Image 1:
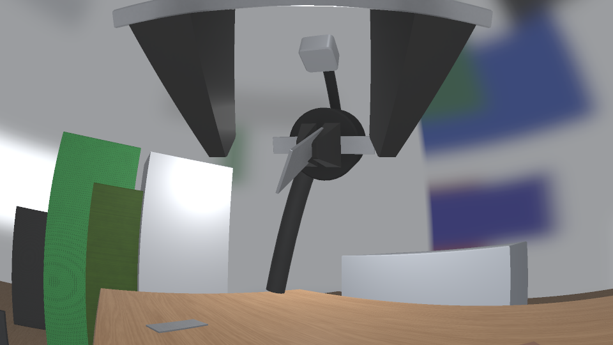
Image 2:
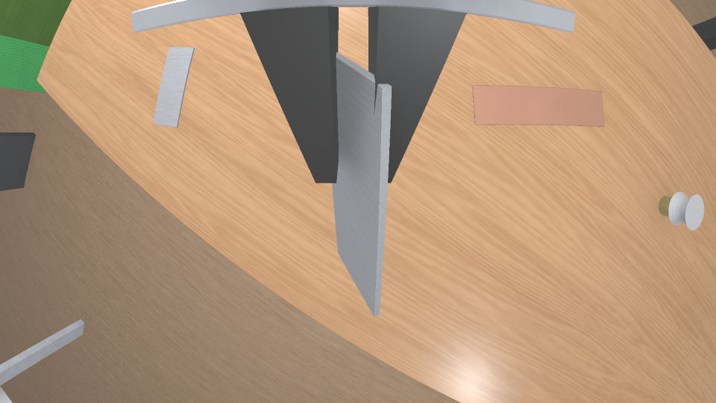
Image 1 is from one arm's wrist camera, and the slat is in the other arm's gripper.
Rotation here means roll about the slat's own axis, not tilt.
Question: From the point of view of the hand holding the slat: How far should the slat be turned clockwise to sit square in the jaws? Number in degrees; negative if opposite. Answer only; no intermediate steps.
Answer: 24

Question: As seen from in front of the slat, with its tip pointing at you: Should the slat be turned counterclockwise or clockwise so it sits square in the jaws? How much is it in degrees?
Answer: counterclockwise, 24 degrees

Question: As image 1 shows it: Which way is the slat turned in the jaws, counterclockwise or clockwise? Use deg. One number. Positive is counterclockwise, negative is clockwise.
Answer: -24

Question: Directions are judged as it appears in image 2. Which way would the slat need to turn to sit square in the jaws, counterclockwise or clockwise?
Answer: clockwise

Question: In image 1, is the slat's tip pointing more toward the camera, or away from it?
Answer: toward

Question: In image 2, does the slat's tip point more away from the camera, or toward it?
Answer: away
